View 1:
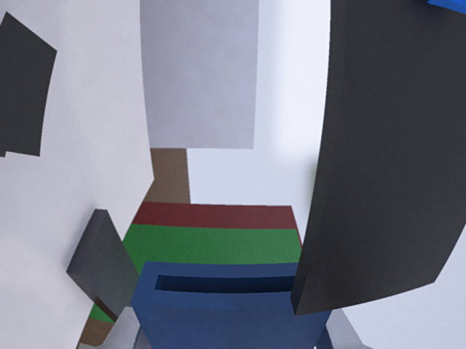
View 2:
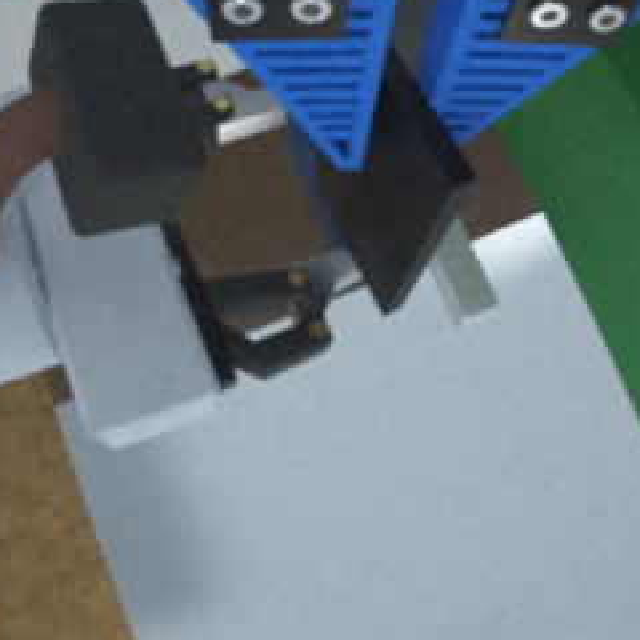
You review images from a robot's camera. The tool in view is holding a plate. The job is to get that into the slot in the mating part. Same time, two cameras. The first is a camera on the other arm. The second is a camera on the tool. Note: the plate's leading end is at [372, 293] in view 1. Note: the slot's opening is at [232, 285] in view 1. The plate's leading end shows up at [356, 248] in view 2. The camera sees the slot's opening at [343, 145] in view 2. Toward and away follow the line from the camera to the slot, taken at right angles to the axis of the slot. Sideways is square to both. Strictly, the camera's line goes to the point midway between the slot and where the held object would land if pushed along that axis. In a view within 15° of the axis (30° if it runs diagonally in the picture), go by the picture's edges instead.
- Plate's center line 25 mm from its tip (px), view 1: [413, 196]
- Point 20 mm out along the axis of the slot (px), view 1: [232, 220]
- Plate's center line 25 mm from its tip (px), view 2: [366, 212]
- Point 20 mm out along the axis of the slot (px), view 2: [347, 109]
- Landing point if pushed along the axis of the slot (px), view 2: [354, 255]
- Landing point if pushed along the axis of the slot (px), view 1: [364, 307]

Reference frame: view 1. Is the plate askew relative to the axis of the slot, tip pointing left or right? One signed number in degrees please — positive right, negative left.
-1

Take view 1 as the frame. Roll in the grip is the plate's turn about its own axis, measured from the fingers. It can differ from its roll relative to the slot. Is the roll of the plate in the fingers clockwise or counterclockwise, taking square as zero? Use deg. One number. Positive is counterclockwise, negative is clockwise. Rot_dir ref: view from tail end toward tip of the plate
25

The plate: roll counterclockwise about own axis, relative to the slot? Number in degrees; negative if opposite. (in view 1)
4

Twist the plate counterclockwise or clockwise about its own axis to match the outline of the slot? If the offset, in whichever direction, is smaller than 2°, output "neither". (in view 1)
Clockwise

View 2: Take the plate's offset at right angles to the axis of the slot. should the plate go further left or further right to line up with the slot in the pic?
further left
